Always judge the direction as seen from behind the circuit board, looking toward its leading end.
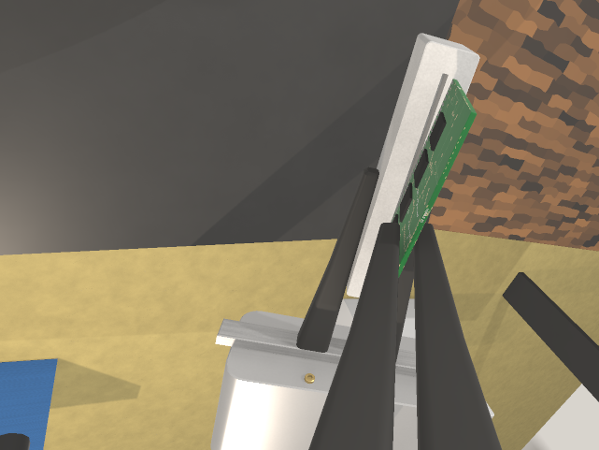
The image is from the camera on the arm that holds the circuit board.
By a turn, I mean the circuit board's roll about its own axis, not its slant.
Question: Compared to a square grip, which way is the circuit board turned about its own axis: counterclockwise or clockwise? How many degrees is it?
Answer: clockwise, 21.2°

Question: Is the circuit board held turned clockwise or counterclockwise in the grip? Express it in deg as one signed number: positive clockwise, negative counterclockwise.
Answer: +21.2
